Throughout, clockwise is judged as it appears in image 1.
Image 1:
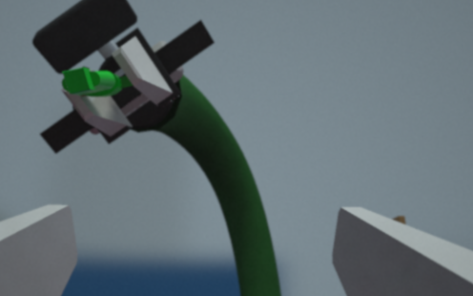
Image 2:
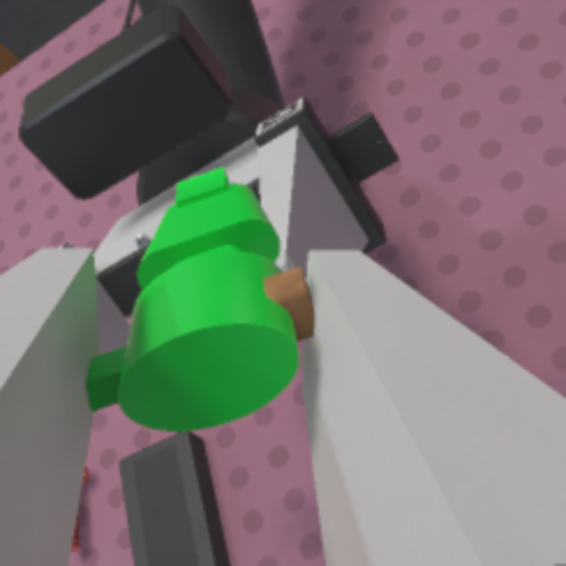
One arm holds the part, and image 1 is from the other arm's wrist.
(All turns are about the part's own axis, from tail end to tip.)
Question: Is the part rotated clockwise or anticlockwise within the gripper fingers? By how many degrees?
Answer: clockwise, 21 degrees

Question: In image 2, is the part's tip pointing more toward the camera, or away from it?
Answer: away
